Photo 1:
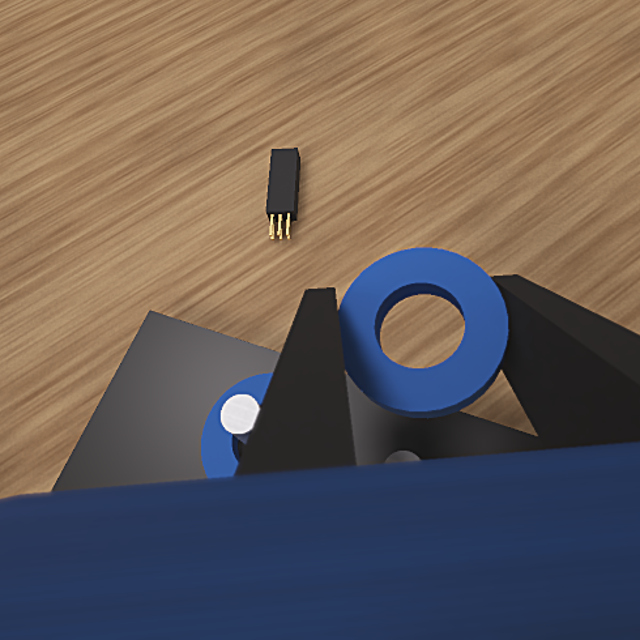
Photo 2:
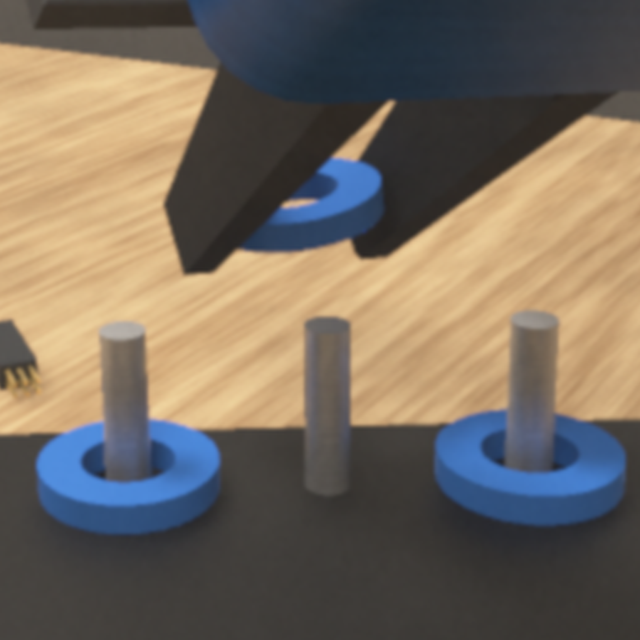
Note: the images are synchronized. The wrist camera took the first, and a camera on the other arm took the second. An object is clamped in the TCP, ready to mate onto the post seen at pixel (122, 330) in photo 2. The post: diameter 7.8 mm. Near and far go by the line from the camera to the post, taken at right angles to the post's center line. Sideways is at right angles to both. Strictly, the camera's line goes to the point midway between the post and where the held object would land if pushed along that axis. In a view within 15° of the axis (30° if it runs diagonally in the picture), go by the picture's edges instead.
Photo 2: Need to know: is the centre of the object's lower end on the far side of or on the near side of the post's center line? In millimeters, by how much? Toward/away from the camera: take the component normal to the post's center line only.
23 mm to the far side
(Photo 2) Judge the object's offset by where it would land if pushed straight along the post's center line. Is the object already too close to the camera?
No
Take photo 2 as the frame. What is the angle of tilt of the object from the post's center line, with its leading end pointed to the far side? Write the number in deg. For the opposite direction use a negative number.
3
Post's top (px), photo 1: (239, 413)
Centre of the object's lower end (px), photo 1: (422, 334)
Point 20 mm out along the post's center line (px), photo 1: (209, 385)
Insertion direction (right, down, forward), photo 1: [0.09, 0.48, 0.87]
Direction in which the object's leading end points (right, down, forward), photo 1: [0.23, 0.46, 0.86]
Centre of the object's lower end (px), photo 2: (296, 217)
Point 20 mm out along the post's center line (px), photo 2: (117, 215)
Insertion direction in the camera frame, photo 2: [0.04, 0.96, 0.29]
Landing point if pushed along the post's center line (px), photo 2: (297, 275)
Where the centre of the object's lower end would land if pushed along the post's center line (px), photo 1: (422, 353)
